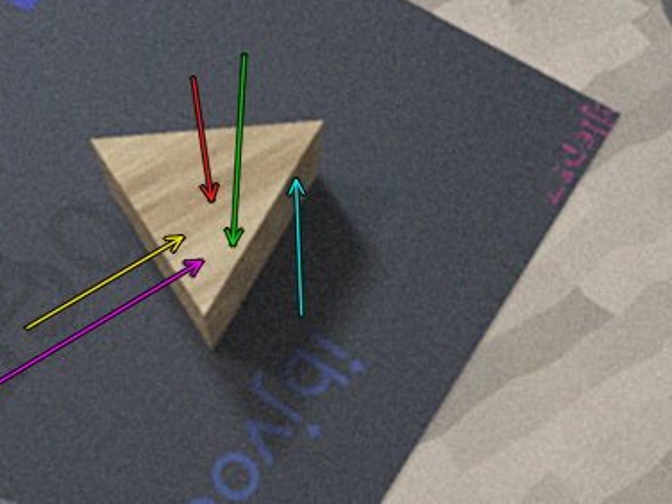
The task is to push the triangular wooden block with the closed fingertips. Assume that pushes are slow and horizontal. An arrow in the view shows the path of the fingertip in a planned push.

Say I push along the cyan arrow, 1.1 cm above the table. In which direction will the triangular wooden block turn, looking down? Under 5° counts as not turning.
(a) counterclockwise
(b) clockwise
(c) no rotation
a
